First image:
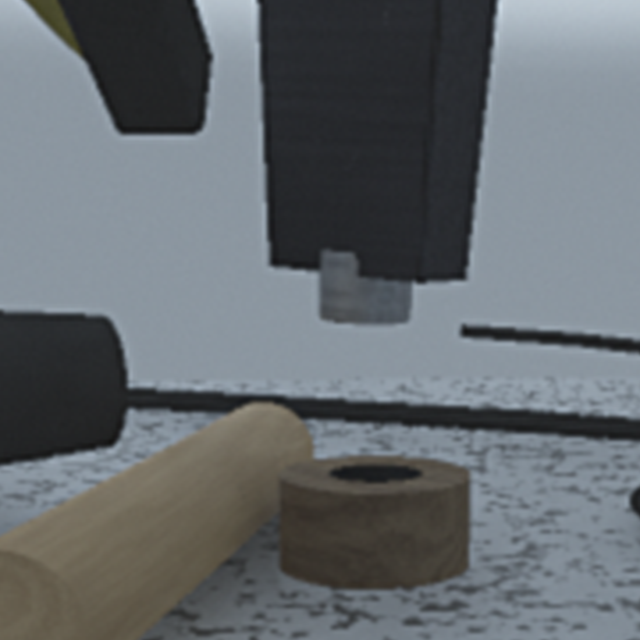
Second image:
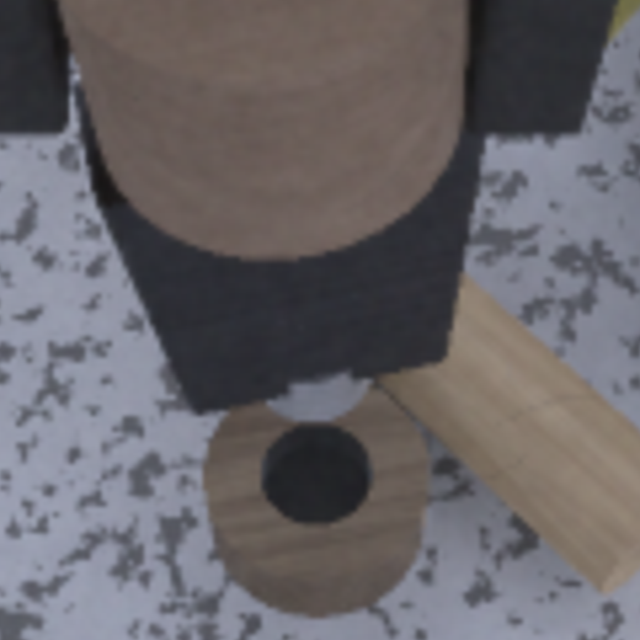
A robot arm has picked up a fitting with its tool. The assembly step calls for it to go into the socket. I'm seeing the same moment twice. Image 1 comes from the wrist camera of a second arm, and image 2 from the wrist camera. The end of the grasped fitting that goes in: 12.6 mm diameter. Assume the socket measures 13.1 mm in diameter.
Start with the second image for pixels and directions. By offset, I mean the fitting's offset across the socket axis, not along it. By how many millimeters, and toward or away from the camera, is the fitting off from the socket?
2.2 mm away from the camera.
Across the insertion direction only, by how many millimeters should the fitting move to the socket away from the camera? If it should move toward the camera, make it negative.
-2.2 mm
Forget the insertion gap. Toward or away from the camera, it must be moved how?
Toward the camera
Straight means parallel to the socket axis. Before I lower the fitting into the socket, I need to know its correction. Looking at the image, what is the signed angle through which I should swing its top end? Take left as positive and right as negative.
-2°
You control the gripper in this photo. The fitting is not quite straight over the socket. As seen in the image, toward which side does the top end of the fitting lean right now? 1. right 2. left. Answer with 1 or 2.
2
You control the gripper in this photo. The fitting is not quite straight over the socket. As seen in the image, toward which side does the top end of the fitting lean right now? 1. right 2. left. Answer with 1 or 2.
2
